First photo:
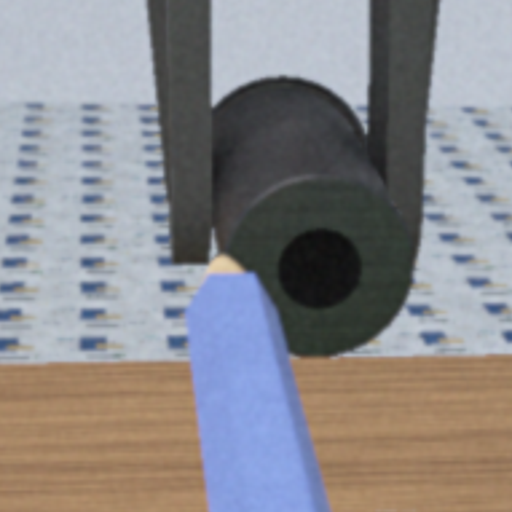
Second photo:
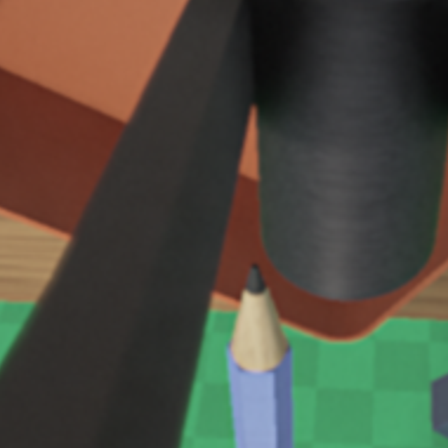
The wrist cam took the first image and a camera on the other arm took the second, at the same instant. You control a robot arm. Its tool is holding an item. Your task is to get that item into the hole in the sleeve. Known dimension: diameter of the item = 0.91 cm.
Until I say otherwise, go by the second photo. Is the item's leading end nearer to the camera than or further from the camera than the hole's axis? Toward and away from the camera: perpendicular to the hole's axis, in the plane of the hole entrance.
Nearer

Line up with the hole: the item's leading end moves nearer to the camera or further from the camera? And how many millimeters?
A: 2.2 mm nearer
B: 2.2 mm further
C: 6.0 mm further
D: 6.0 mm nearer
B
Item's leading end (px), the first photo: [219, 255]
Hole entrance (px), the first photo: [319, 269]
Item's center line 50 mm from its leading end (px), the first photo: [257, 443]
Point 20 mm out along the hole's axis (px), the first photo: [342, 330]
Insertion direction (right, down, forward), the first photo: [-0.16, -0.39, 0.91]
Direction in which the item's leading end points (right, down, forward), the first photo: [-0.16, -0.39, 0.91]
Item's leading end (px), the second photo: [254, 266]
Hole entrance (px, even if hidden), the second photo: [348, 227]
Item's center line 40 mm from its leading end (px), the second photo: [264, 425]
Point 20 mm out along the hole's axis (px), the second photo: [344, 319]
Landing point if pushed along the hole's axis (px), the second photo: [253, 243]
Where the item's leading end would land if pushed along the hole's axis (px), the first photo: [217, 242]

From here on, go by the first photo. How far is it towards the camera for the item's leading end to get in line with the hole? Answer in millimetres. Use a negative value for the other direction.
-6.3

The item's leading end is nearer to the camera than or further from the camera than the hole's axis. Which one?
Nearer
